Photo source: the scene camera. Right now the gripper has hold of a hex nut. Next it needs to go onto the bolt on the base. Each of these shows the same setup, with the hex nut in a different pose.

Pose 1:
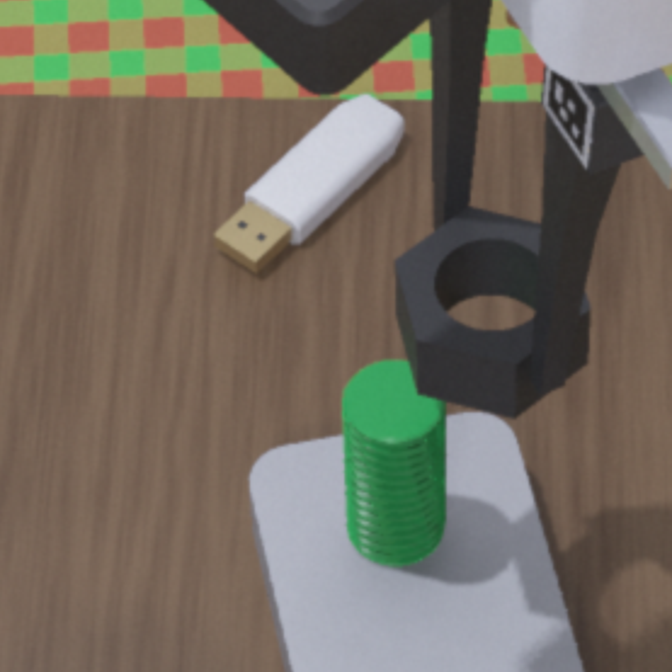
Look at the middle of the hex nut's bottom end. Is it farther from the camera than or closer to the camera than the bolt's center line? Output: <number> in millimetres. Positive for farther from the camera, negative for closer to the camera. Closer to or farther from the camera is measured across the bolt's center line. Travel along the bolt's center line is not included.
-1.0
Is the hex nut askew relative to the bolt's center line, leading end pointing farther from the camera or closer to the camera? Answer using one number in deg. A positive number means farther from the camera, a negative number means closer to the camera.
-0.3
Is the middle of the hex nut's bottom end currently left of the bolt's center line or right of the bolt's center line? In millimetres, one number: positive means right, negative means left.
18.1
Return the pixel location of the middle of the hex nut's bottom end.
[491, 340]
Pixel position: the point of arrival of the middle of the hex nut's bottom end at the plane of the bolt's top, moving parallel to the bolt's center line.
[490, 403]
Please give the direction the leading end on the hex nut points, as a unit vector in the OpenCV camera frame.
[0.00, 0.61, 0.79]

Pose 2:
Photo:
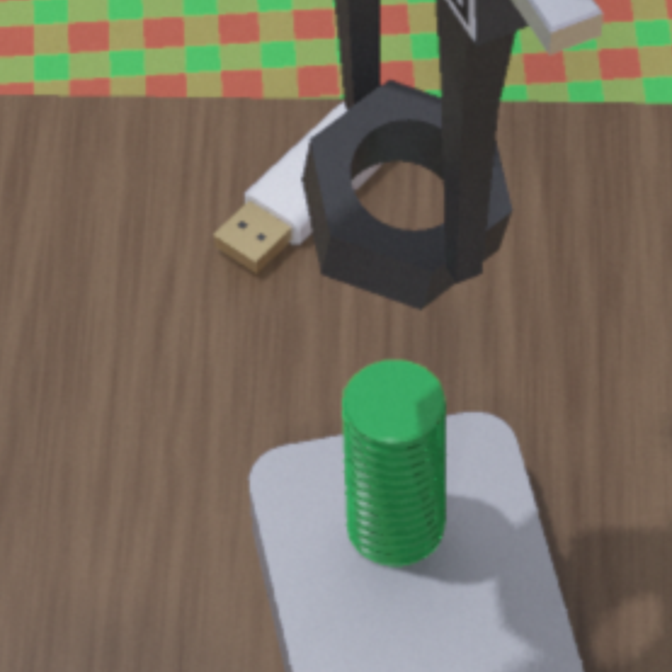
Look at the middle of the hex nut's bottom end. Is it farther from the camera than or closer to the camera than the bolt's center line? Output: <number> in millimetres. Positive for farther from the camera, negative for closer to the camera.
-0.9
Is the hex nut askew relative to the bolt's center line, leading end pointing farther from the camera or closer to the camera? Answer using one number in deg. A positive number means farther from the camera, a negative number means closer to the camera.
13.9
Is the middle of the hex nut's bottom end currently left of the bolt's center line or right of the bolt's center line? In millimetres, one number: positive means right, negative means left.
1.6
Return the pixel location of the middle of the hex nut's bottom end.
[399, 215]
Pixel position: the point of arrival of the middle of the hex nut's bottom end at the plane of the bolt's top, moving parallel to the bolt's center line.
[402, 402]
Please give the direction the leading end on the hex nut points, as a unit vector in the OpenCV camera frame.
[-0.13, 0.40, 0.91]

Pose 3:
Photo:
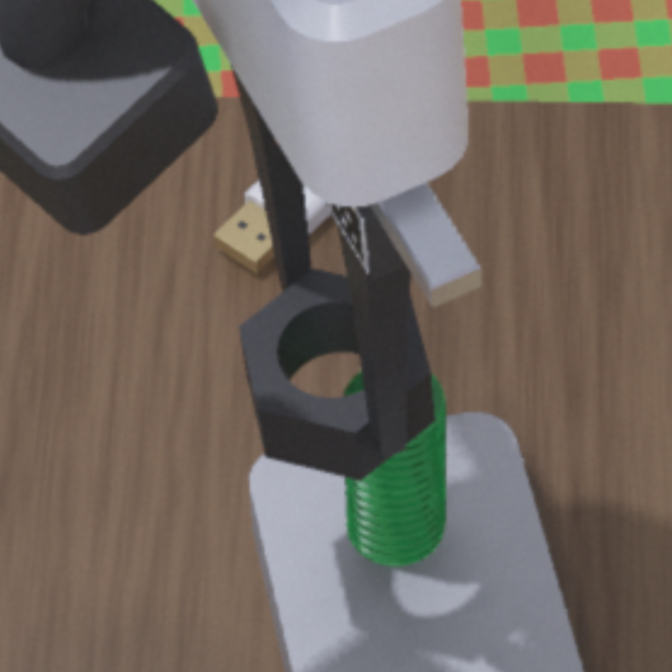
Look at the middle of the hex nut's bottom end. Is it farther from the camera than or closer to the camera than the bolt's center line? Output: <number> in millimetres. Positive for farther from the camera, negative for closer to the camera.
-4.9
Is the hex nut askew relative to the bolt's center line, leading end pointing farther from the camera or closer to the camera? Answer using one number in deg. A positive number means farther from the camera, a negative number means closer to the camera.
2.8
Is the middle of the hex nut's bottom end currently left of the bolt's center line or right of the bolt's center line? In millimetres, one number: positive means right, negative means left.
-10.0
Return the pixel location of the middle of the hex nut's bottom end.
[340, 399]
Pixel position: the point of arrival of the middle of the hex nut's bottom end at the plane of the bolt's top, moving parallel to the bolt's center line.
[341, 421]
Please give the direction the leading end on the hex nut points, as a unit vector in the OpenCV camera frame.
[0.04, 0.56, 0.83]

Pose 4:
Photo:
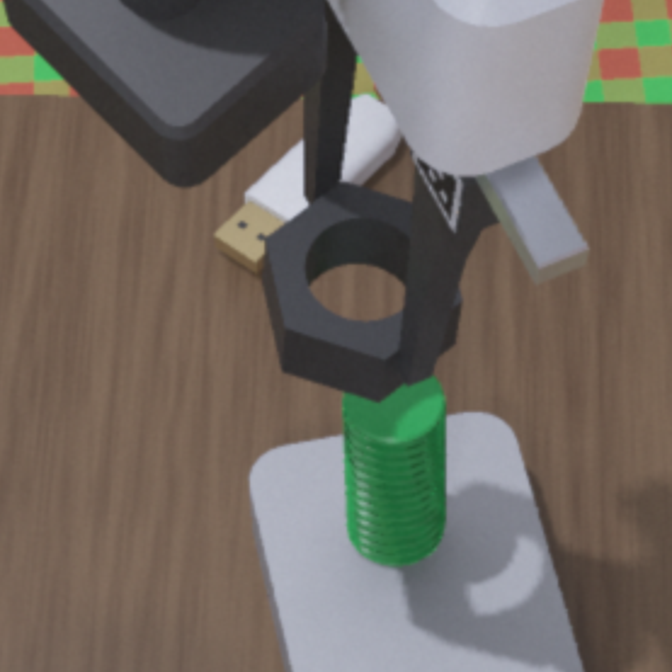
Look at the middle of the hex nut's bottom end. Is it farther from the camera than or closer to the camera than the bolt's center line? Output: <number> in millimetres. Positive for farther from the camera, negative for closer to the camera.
-2.5
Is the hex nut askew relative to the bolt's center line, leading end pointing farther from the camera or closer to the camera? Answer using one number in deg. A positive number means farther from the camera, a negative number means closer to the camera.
8.5
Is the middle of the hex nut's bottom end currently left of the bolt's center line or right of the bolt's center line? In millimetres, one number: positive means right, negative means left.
-6.2
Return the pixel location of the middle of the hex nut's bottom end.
[358, 314]
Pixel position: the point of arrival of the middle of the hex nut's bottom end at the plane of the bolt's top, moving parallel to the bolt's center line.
[361, 410]
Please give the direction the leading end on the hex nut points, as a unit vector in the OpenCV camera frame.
[-0.08, 0.48, 0.87]

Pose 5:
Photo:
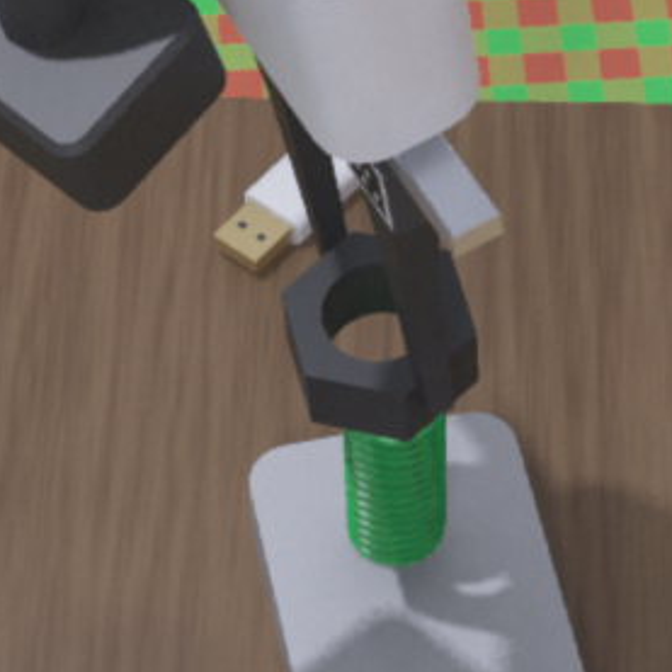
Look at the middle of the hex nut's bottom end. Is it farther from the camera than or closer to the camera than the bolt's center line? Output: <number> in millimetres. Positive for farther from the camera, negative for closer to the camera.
-0.1
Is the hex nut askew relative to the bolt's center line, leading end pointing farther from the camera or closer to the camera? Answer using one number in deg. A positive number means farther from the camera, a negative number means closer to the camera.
4.7
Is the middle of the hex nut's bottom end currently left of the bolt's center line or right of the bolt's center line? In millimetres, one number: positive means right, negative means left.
-2.0
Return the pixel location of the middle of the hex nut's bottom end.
[382, 360]
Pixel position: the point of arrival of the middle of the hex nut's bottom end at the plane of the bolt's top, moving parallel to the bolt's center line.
[383, 399]
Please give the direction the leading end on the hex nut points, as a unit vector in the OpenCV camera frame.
[0.03, 0.54, 0.84]

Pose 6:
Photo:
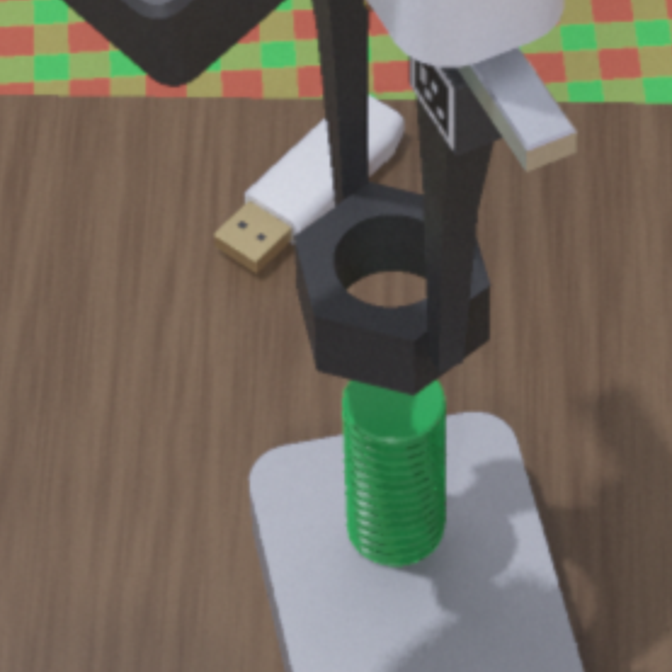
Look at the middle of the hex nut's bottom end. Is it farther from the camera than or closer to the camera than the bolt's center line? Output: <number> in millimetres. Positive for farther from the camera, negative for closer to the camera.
0.0
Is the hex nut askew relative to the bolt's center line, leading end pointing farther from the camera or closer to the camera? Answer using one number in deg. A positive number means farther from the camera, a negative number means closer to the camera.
0.0
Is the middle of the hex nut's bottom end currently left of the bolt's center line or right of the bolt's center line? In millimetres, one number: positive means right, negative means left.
0.0
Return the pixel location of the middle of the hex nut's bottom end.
[392, 317]
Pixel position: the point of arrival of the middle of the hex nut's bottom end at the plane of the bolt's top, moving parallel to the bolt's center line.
[394, 399]
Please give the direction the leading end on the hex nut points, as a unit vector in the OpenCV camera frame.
[0.00, 0.61, 0.80]

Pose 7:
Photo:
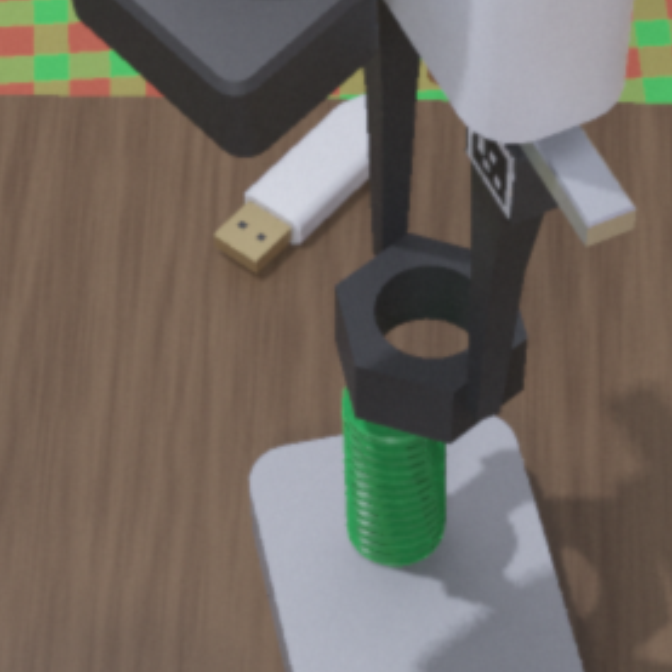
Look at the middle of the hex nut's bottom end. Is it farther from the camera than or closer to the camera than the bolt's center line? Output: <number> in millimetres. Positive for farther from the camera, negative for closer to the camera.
1.3
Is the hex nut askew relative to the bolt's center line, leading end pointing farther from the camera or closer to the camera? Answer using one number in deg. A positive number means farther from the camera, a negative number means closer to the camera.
0.9
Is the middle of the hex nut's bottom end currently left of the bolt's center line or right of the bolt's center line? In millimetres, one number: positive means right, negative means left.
6.5
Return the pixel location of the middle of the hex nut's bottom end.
[428, 365]
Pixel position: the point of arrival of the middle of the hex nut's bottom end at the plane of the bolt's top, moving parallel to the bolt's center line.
[428, 393]
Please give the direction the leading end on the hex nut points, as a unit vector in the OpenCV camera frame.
[-0.03, 0.59, 0.80]

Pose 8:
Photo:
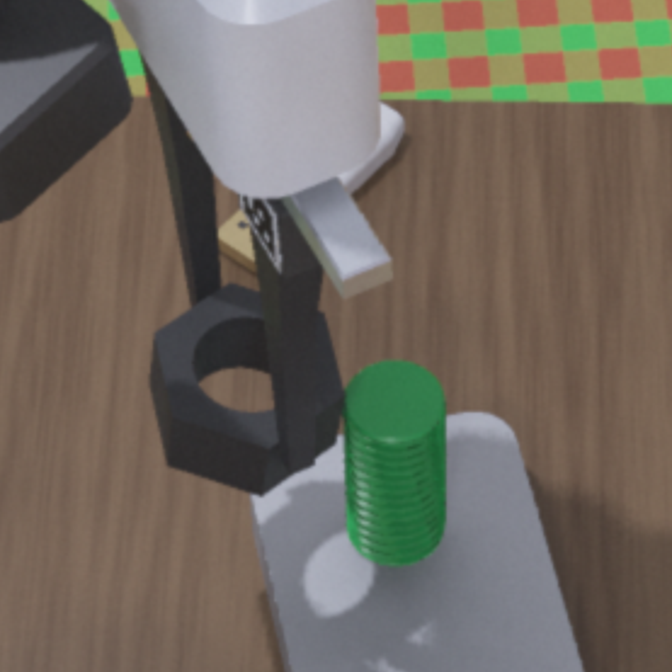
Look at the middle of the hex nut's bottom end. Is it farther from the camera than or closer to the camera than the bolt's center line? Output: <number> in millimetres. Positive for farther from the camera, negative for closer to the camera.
-4.2
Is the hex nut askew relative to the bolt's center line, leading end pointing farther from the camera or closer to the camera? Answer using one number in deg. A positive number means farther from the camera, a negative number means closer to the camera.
2.5
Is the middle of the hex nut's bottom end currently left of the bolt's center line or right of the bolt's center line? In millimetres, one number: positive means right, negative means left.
-28.6
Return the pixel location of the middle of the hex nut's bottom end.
[242, 414]
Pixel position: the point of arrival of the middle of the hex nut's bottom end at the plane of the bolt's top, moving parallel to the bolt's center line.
[242, 424]
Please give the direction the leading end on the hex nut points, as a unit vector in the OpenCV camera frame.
[-0.13, 0.57, 0.81]
